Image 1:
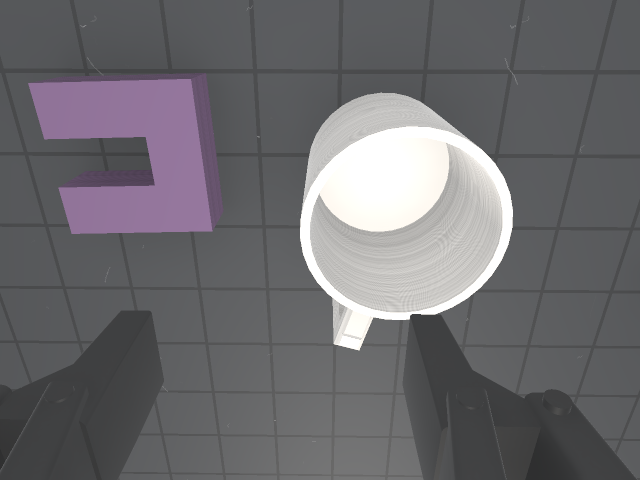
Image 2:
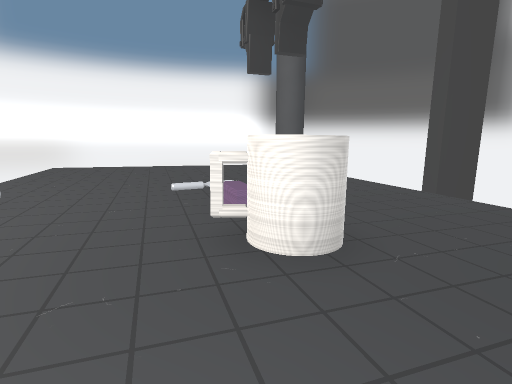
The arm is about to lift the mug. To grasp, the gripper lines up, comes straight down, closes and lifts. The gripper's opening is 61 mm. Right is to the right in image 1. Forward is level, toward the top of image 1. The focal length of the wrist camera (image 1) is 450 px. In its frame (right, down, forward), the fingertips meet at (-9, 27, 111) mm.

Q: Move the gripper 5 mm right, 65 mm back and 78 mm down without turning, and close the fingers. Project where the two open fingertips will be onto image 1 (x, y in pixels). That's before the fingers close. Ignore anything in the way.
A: (246, 351) and (378, 352)

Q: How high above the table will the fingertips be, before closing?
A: 61 mm

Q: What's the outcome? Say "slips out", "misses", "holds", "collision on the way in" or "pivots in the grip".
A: slips out

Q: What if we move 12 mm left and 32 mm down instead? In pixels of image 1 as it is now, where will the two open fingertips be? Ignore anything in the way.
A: (153, 281) and (349, 283)

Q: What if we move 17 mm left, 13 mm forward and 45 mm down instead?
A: (145, 226) and (333, 228)

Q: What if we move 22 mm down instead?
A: (183, 299) and (393, 301)

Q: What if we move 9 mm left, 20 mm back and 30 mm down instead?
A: (172, 336) and (360, 339)
